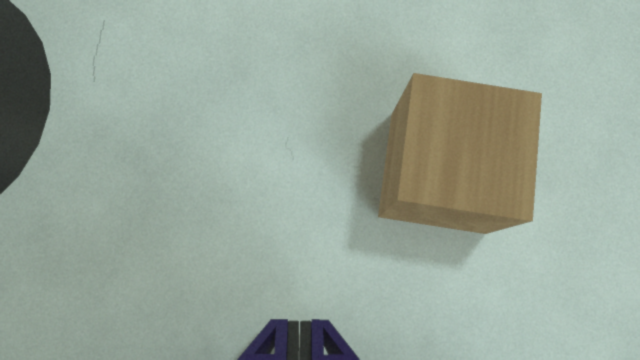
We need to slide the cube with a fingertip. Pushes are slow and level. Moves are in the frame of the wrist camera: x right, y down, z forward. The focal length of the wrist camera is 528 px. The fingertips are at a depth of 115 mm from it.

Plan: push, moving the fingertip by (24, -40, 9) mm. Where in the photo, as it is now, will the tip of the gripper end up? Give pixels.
(405, 145)

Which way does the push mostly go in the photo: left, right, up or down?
up

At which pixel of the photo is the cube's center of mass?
(452, 160)

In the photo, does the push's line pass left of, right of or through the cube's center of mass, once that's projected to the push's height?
Left of it

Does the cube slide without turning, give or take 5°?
No

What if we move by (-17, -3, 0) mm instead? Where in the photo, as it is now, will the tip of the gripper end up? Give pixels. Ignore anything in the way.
(222, 313)

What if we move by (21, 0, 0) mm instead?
(396, 326)
